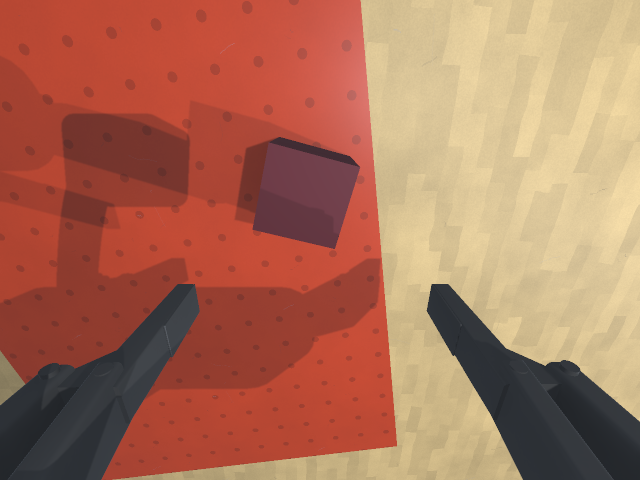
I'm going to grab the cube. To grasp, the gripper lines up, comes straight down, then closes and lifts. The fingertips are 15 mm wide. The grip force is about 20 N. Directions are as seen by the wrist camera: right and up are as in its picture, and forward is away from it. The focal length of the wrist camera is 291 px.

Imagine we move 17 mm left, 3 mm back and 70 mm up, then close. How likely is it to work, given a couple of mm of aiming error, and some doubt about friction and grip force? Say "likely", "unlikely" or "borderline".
unlikely
